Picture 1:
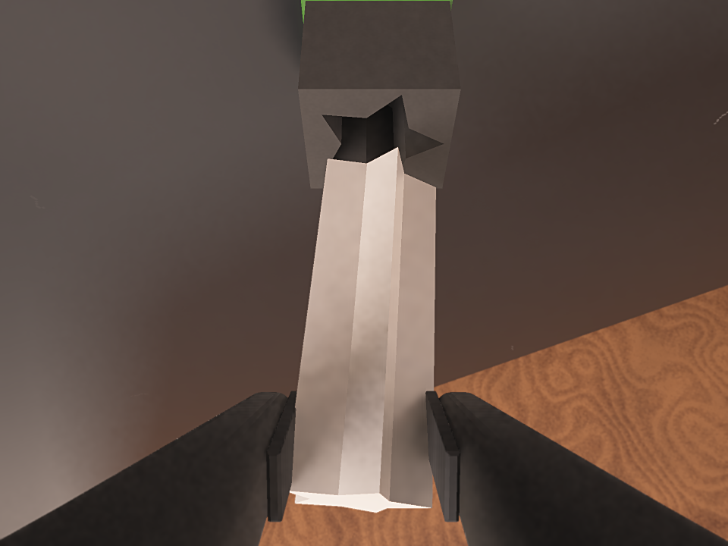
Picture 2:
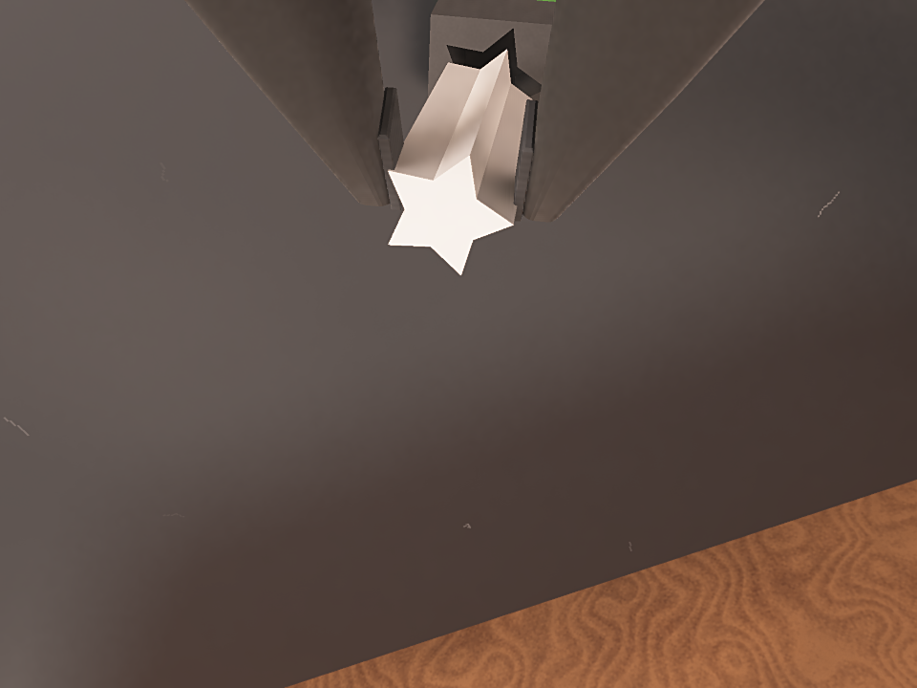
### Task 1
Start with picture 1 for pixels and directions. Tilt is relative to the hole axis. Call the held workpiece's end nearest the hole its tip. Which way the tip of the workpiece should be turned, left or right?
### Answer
It should be turned to the left.
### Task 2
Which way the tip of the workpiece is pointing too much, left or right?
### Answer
It points too much to the right.
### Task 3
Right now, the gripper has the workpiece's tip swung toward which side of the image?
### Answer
Right
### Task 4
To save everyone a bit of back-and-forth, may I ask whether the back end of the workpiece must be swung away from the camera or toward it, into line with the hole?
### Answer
Toward
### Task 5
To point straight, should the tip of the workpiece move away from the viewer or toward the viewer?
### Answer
away
